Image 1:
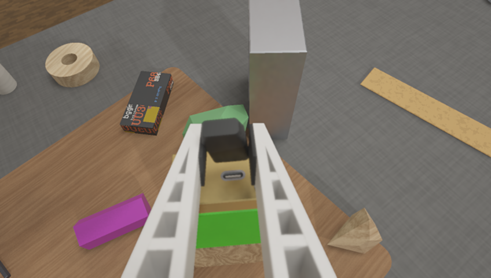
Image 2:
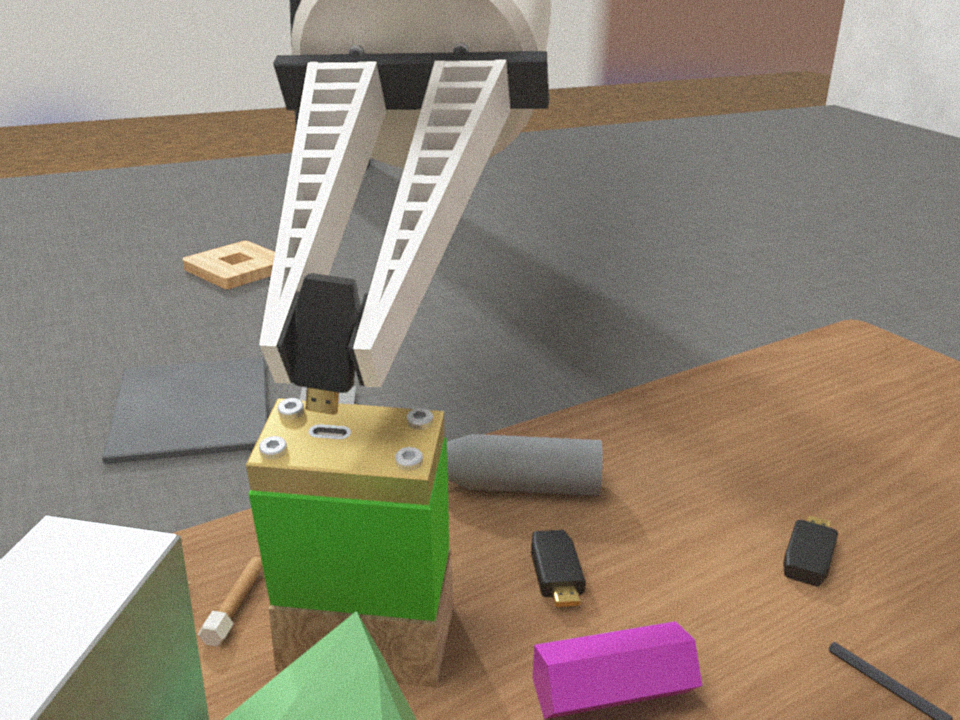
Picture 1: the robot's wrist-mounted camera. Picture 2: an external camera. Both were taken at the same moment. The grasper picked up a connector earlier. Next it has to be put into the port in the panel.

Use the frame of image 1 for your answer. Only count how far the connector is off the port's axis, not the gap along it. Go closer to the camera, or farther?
Closer.
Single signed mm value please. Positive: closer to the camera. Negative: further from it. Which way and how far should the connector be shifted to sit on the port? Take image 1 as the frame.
3
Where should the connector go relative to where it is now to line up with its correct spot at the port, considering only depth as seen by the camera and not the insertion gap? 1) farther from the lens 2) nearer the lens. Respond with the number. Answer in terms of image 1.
2
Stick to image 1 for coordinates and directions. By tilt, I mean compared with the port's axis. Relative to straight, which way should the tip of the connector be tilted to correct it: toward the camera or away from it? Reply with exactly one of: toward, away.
toward
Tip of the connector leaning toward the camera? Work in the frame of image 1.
No
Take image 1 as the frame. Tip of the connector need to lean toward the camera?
Yes
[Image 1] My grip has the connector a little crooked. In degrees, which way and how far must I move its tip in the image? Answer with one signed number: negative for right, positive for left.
5°
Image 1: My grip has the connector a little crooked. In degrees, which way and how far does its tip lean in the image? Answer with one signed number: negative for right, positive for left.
-5°
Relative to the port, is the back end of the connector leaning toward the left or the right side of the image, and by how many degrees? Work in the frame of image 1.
Toward the left side, 5 degrees
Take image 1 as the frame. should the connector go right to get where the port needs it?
no
